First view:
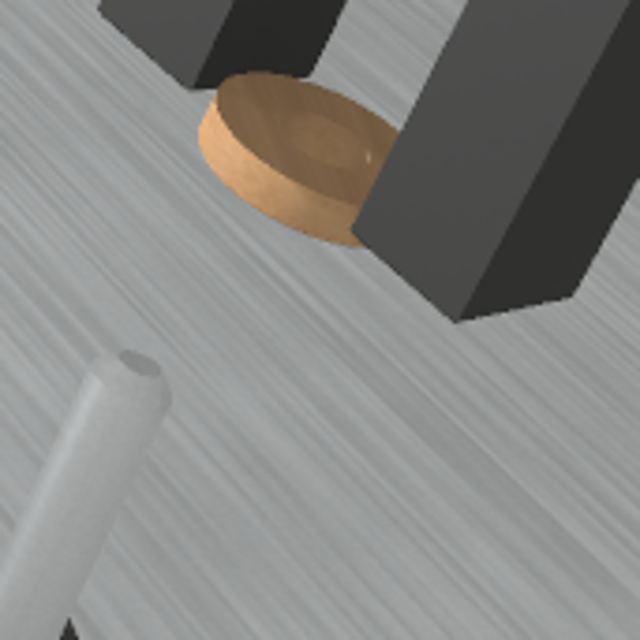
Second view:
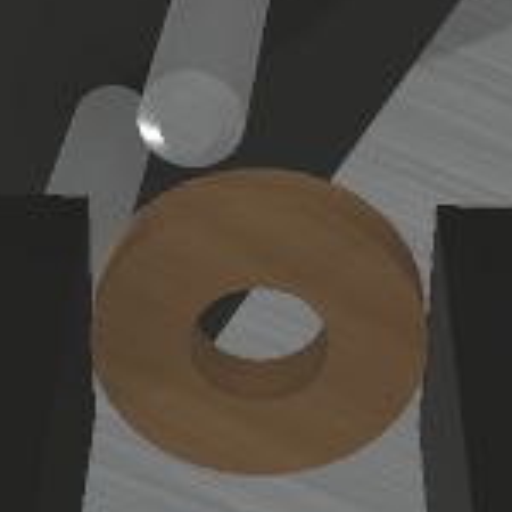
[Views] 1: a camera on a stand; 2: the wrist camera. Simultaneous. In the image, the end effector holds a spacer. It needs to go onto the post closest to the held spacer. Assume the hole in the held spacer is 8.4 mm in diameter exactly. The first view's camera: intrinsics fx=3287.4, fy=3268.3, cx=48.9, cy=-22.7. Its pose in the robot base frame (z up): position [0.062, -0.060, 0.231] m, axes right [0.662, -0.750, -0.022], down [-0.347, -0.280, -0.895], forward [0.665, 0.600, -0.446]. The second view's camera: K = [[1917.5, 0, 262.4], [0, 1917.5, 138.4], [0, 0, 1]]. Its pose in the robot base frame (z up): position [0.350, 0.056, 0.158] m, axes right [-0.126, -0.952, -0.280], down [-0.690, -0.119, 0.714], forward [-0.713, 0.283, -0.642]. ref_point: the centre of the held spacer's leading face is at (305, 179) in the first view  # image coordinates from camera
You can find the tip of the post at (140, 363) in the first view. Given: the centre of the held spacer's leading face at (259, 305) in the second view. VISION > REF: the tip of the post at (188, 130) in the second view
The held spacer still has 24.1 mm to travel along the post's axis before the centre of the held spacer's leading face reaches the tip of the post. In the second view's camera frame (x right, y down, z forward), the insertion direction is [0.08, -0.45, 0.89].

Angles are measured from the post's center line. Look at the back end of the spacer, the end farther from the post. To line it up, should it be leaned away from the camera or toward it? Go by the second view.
Toward it
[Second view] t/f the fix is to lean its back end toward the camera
true
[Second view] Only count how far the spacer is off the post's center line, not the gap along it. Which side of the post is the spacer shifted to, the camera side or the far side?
The camera side, 1 mm.
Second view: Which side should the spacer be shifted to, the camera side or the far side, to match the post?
The far side, 1 mm.
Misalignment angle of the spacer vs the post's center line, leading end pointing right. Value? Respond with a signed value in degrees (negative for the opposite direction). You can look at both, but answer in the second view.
-4
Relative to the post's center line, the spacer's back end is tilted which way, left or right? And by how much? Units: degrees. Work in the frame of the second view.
4 degrees right
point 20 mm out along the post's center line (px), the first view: (228, 175)
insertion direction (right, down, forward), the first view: [-0.38, 0.87, 0.32]
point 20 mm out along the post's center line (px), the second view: (154, 268)
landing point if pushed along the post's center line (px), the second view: (285, 132)
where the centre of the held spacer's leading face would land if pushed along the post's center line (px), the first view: (195, 408)
